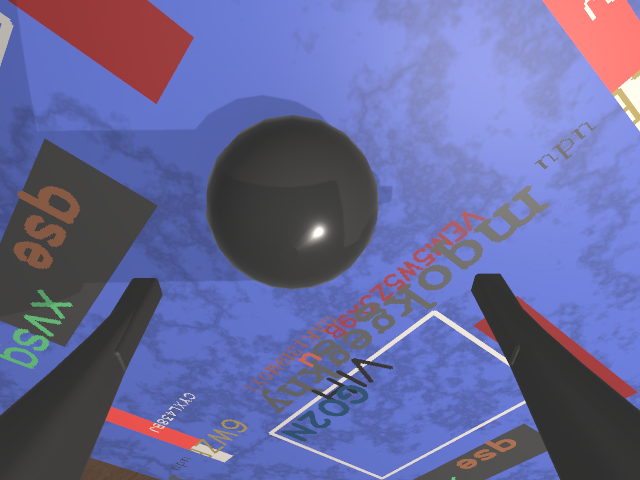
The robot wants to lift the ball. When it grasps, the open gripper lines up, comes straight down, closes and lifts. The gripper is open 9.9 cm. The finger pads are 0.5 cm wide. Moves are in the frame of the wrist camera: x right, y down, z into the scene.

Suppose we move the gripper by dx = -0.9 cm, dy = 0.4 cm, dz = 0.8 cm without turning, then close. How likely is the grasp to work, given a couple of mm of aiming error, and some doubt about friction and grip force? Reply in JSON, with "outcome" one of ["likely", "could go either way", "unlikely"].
{"outcome": "unlikely"}

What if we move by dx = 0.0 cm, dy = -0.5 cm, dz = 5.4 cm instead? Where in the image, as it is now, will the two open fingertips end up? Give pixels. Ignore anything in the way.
(210, 260) and (425, 258)

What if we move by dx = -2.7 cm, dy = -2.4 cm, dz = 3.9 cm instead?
(137, 218) and (371, 215)
